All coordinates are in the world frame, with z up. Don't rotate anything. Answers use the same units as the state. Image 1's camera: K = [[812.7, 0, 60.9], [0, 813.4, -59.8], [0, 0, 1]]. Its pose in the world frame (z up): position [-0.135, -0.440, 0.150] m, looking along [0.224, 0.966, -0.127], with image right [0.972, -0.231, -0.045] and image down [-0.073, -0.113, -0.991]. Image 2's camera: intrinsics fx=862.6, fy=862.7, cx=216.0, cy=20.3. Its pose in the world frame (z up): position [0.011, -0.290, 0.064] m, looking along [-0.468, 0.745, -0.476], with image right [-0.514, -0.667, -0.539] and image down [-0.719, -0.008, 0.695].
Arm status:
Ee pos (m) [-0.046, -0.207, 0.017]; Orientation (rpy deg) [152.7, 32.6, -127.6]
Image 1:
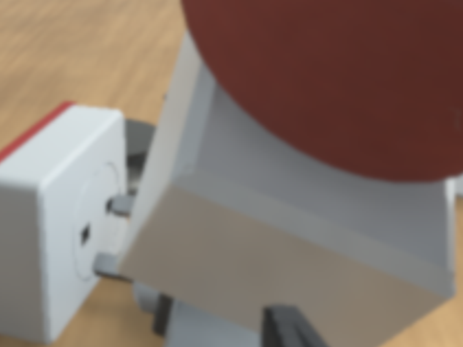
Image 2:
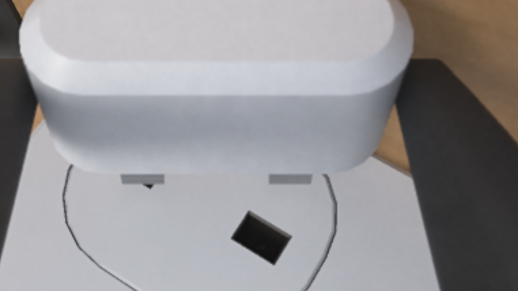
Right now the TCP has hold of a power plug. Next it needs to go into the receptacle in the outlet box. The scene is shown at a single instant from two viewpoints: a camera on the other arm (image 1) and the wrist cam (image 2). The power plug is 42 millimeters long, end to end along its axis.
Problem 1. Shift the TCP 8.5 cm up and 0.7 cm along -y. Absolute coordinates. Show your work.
Now at [-0.046, -0.207, 0.017]
Move by [0.000, -0.007, 0.085]
x: -0.046 + 0.000 = -0.046
y: -0.207 - 0.007 = -0.214
z: 0.017 + 0.085 = 0.102
Answer: [-0.046, -0.214, 0.102]
